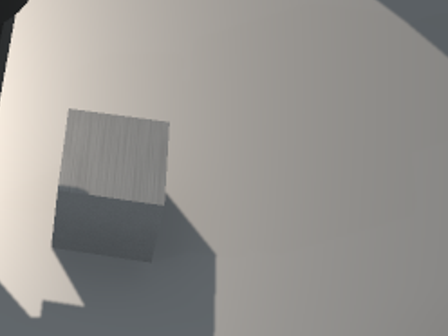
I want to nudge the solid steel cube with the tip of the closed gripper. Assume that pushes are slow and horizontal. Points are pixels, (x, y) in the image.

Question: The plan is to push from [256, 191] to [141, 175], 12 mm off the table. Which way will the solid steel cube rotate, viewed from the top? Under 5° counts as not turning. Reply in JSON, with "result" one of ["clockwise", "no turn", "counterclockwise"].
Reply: {"result": "counterclockwise"}
